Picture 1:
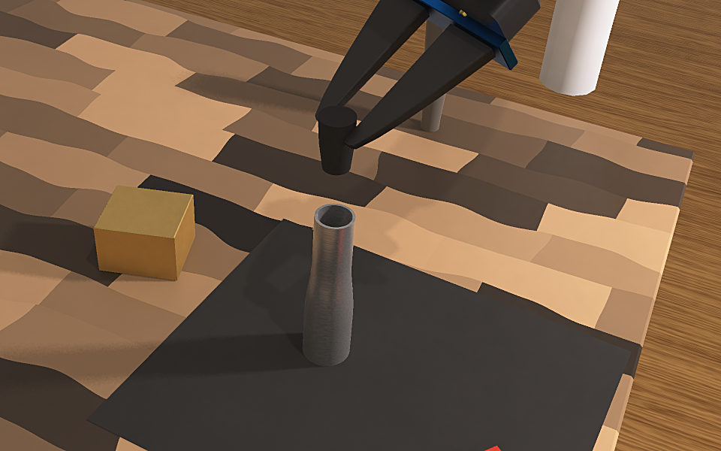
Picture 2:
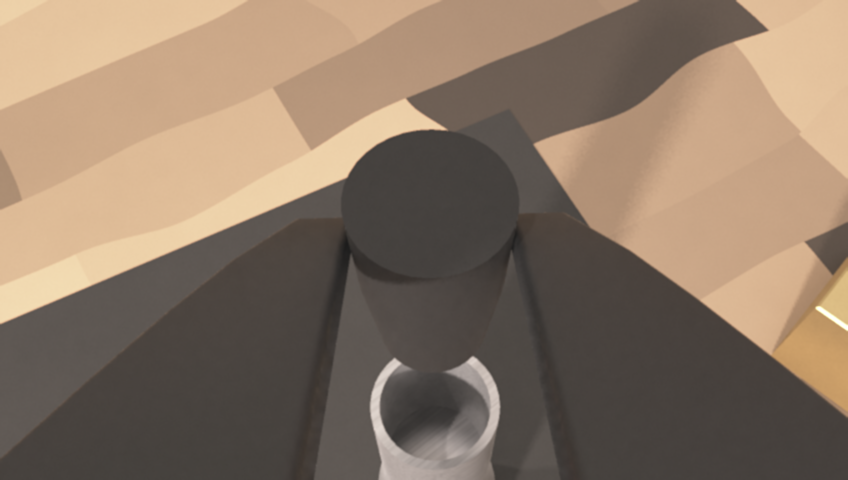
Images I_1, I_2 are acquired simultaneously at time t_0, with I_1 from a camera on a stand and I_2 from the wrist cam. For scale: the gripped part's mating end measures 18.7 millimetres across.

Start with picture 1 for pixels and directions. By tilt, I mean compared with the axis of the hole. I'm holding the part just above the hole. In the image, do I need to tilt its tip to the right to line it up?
No
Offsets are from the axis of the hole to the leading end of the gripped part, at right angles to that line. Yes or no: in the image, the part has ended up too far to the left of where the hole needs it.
Yes
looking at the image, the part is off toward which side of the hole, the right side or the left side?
the left side
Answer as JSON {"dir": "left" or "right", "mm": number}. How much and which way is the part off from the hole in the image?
{"dir": "left", "mm": 1}
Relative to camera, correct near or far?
Far
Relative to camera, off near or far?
Near
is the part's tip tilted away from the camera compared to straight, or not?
yes
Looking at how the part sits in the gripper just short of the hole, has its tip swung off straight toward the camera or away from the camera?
Its tip has swung 1.5° away from the camera.
